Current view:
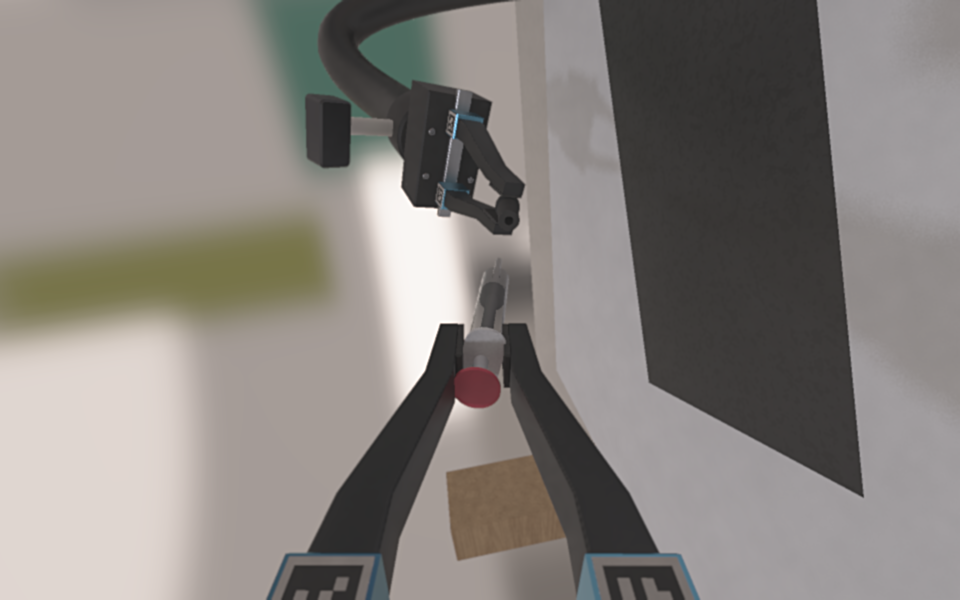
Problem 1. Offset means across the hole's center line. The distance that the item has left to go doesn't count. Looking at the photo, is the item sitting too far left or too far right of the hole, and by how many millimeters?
Too far left, 6.8 mm

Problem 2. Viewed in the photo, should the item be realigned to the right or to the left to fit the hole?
Right

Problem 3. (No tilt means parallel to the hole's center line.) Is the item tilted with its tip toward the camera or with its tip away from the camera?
It's tilted 3° with its tip away from the camera.

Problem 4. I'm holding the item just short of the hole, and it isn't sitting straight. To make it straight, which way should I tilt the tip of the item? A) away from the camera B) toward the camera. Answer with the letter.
B

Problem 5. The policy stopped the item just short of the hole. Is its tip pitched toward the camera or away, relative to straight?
Its tip is pitched away from the camera.

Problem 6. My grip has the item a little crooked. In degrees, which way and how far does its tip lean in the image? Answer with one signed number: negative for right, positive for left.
-4°

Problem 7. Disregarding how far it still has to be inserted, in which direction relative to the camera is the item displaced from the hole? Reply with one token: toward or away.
away

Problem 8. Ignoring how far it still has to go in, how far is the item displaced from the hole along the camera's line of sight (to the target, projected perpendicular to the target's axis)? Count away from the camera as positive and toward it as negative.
+16.9 mm

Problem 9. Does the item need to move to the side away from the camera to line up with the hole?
No
